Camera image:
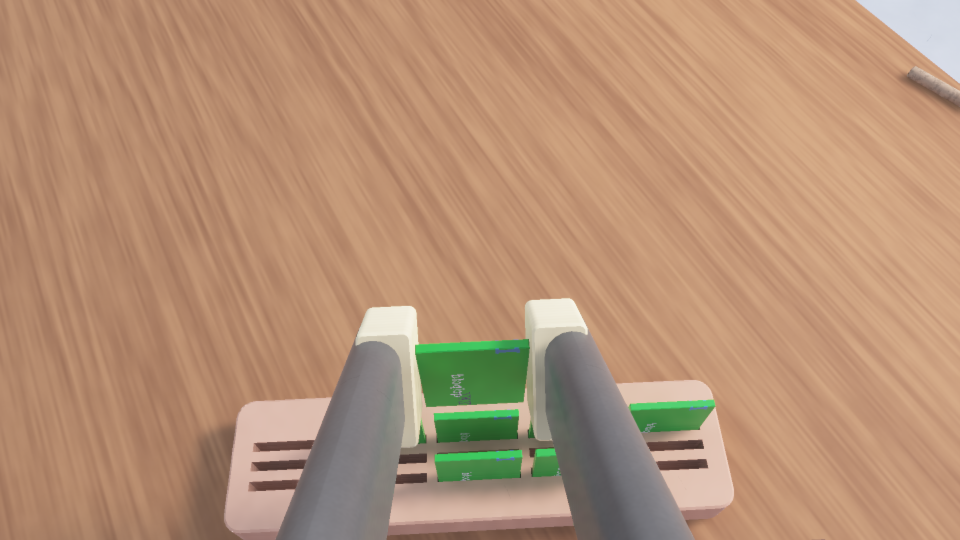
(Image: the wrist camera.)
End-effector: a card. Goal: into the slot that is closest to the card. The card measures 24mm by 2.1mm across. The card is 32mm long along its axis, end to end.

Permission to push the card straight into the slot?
Yes. It's lined up and straight, so slide it straight in.
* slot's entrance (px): [478, 455]
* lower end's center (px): [474, 401]
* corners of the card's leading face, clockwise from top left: [426, 399], [522, 394], [523, 402], [426, 407]
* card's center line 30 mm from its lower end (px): [472, 349]
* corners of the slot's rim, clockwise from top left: [436, 452], [518, 448], [519, 458], [437, 462]
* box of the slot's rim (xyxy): [436, 448, 519, 462]
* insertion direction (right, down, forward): [0.01, 0.52, 0.86]
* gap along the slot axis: 4.48 cm
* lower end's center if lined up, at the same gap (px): [475, 401]
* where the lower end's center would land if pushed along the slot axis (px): [477, 455]
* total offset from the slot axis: 0.03 cm
